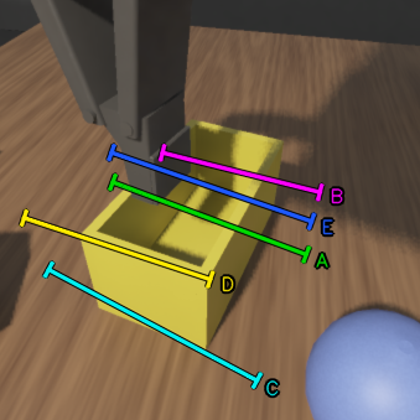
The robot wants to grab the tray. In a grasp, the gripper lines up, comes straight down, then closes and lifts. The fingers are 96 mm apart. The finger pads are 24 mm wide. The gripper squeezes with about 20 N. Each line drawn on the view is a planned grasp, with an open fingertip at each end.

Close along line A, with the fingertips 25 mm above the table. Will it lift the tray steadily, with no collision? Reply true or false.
true
